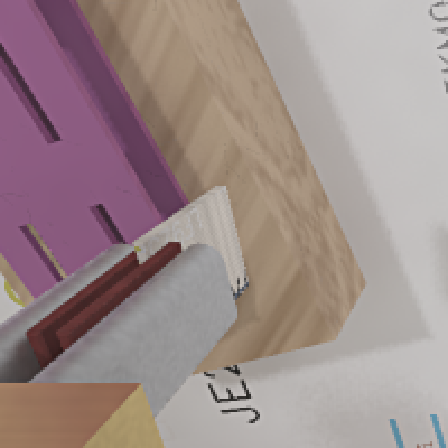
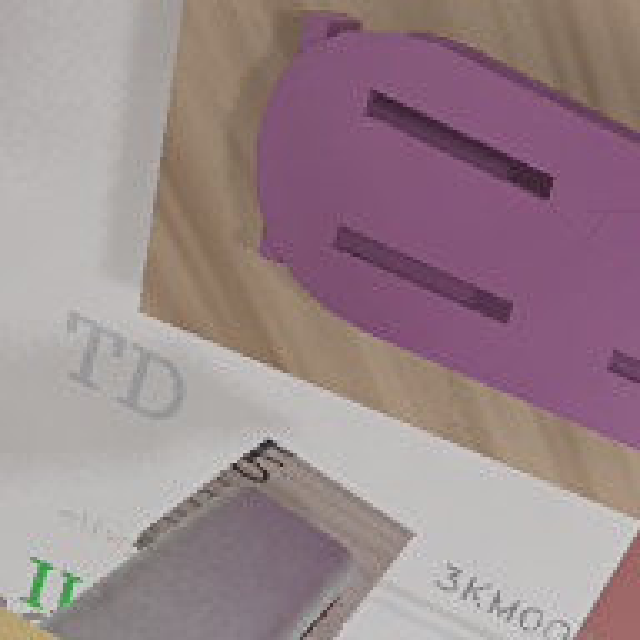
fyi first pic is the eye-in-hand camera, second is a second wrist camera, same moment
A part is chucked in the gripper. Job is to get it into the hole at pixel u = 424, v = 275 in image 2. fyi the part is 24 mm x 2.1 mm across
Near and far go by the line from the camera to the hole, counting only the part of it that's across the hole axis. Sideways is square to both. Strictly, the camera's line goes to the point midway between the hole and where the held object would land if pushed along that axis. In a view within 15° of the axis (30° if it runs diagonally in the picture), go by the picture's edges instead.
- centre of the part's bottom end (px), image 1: (233, 237)
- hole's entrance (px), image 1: (125, 253)
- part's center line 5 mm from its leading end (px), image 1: (223, 246)
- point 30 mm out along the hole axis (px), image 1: (40, 314)
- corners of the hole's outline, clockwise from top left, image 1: (88, 207), (101, 203), (159, 295), (147, 299)
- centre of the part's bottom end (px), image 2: (341, 491)
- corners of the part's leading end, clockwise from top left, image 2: (268, 436), (416, 533), (409, 542), (262, 446)
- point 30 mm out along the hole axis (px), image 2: (334, 328)
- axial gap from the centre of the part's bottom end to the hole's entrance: 0.93 cm
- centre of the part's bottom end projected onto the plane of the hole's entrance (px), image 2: (366, 467)
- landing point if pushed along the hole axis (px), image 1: (250, 221)
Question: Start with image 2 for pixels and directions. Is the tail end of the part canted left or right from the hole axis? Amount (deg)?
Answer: 1° right
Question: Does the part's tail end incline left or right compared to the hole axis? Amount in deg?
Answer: 1° right
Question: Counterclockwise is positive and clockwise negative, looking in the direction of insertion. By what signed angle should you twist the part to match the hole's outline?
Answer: +15°
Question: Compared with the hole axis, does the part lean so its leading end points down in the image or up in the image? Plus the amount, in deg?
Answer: 1° up
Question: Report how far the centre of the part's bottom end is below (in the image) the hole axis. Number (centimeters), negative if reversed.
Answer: 2.95
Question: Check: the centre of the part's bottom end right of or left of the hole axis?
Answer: left
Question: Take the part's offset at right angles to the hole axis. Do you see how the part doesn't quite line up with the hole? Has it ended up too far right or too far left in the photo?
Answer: It's ended up too far left.
